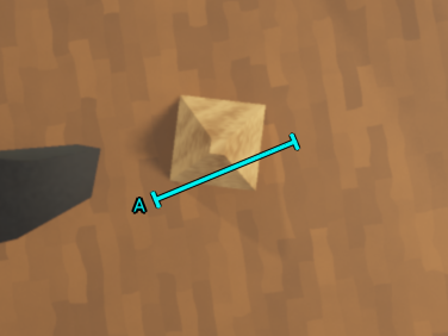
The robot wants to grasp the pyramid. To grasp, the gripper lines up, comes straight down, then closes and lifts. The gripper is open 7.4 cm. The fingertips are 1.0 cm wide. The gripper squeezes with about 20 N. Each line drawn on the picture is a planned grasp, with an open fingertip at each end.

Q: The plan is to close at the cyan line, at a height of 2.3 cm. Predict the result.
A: It slips out of the fingers as they lift.
